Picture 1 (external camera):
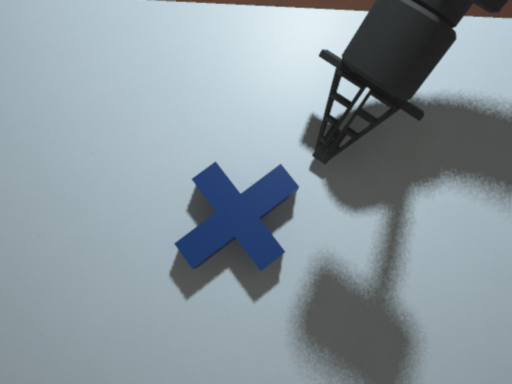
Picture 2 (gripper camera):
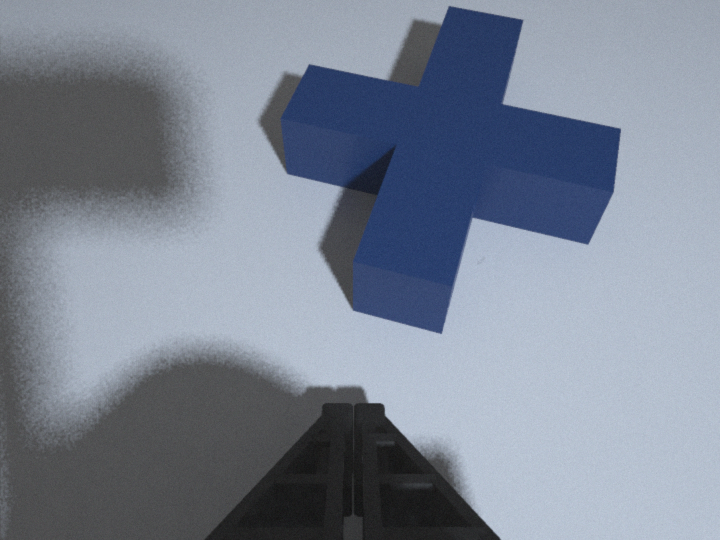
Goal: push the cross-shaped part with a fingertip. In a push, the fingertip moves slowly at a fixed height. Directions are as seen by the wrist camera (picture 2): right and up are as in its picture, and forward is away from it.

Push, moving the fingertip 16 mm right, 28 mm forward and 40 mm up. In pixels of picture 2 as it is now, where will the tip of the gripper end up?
(413, 246)

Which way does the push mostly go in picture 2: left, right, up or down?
up

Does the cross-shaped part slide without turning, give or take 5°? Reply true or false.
true
